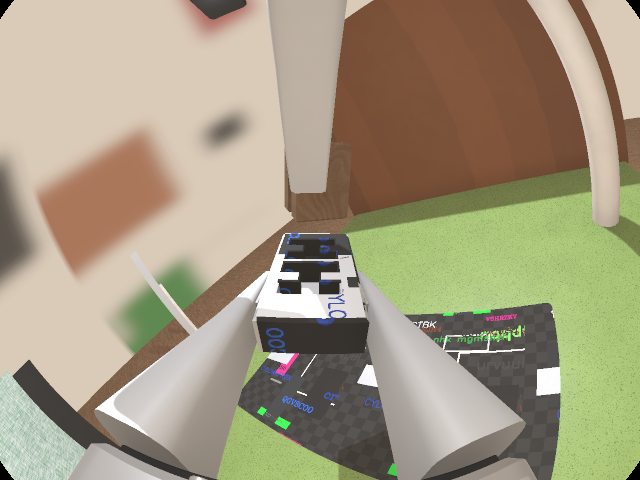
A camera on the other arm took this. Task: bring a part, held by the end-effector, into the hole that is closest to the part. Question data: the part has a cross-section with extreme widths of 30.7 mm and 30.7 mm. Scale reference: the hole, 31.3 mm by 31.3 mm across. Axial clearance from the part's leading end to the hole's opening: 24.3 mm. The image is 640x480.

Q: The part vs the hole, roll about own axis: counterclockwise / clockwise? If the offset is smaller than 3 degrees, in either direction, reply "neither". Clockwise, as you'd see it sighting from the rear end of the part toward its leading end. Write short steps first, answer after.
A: Across its leading end, its midline runs from x=291, y=215 to x=335, y=211
Matched to the hole, that would run from x=291, y=212 to x=336, y=214
So it's rolled about 20° counterclockwise
Answer: counterclockwise

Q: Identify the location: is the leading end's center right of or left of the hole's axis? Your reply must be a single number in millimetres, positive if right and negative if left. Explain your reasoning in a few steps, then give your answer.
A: Leading end at x=314, y=213, hole at x=311, y=247
Gap along the axis ≈ 24.3 mm
Pushed straight in, it lands at x=314, y=248
Its miss has a component of 2.4 px right
Scale that way ≈ 1.51 px/mm
Offset = 2.4 / 1.51 = 1.6 mm
Answer: 1.6

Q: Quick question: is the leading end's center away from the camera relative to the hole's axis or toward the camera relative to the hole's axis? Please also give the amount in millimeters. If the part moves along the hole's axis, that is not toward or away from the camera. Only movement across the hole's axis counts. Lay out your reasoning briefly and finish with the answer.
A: Leading end at x=314, y=213, hole at x=311, y=247
Gap along the axis ≈ 24.3 mm
Pushed straight in, it lands at x=314, y=248
Its miss has a component of 1.3 px toward the camera
Scale that way ≈ 0.65 px/mm
Offset = 1.3 / 0.65 = 2.0 mm
Answer: toward, 2.0 mm

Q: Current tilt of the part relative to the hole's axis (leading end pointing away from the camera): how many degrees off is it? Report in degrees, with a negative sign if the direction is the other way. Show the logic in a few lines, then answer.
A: If it were straight, the part would be seen about 73° from end-on
It's seen about 73° from end-on
Its rear end leans 73 - 73 = 0°
Answer: 0

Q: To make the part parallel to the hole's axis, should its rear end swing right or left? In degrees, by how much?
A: left, 2 degrees

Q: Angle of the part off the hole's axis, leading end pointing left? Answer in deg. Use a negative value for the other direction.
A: 2

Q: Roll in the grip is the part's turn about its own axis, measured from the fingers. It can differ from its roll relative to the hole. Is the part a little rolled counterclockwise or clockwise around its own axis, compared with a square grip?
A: counterclockwise

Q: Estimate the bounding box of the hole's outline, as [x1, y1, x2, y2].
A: [286, 238, 336, 258]

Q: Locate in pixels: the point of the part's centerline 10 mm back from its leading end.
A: x=314, y=197

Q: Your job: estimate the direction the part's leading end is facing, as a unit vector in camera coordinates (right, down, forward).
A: [-0.03, 0.92, 0.40]

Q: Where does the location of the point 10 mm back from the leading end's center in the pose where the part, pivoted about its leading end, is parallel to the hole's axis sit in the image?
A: x=313, y=197

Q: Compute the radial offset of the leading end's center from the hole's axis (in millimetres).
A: 2.5 mm
